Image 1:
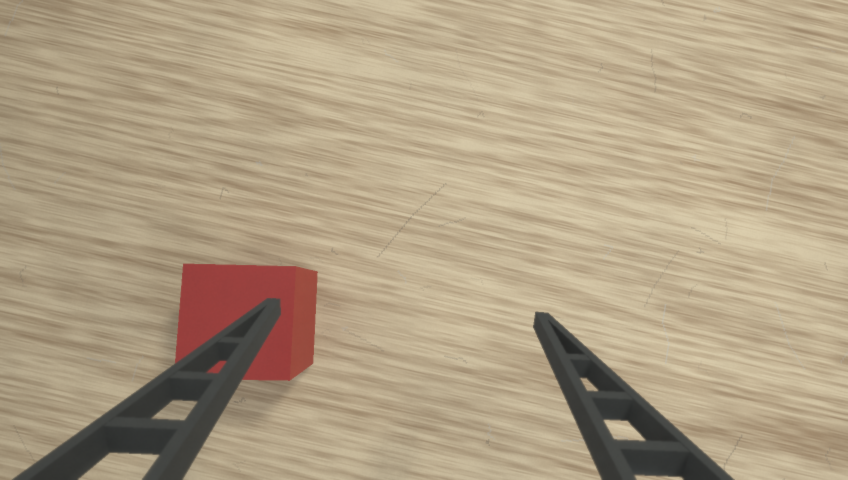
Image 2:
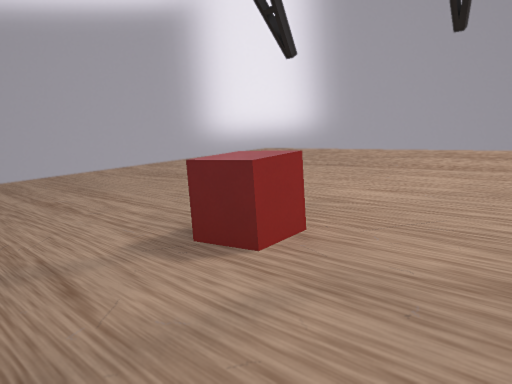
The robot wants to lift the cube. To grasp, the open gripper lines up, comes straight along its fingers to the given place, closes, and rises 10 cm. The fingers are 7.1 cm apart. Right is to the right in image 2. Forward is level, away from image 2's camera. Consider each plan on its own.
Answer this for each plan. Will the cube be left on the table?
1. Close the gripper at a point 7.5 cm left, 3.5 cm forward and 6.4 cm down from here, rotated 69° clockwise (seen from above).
Yes
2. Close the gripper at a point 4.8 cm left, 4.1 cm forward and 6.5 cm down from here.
No
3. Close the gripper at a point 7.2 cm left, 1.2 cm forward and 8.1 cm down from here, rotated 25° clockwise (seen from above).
Yes
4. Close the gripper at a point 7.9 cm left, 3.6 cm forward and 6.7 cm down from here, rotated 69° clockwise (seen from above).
Yes
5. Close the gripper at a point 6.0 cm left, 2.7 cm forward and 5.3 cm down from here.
No
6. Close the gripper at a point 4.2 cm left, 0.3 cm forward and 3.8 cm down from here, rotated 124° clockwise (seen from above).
Yes
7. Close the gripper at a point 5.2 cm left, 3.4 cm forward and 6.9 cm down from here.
No
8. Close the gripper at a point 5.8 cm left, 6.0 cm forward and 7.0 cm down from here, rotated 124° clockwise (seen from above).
Yes
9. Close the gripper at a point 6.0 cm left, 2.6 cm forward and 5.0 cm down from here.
No
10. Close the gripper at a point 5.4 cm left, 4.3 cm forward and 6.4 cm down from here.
No
